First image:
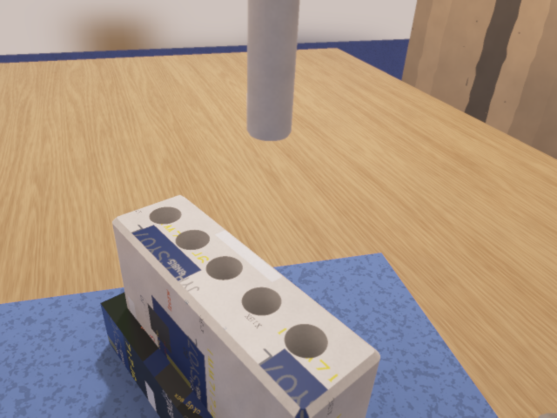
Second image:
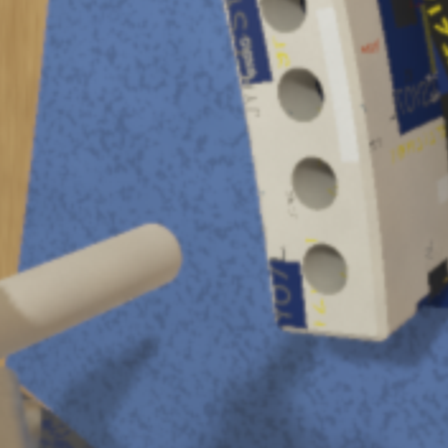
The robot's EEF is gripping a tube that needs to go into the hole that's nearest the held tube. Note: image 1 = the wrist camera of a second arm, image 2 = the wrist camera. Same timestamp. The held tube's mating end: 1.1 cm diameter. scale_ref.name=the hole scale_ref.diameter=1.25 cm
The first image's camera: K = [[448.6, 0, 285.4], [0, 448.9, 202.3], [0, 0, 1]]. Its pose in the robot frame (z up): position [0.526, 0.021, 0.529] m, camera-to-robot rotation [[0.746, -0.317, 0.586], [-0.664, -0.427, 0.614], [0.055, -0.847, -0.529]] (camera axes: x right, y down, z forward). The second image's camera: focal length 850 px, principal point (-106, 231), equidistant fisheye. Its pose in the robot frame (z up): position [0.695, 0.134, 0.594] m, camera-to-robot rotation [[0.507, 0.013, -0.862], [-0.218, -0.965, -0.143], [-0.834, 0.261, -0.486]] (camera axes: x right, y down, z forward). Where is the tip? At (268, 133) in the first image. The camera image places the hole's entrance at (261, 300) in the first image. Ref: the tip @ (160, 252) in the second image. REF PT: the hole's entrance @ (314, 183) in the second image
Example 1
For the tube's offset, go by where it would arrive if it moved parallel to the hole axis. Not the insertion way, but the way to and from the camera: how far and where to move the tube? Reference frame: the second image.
1 mm farther from the camera

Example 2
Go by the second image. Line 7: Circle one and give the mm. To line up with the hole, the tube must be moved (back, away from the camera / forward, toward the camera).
Back, away from the camera, 1 mm
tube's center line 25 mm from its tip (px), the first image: (272, 26)
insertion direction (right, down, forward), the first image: [-0.06, 0.85, 0.53]
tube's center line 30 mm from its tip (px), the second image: (36, 304)
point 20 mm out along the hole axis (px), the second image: (267, 205)
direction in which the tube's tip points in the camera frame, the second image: [0.83, -0.26, 0.49]
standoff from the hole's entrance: 56 mm
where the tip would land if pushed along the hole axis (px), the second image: (316, 182)
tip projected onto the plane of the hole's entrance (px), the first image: (262, 299)

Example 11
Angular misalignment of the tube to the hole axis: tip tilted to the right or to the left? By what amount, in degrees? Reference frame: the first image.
right, 0.1°

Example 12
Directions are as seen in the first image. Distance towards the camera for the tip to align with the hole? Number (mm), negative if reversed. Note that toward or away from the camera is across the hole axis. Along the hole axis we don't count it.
1
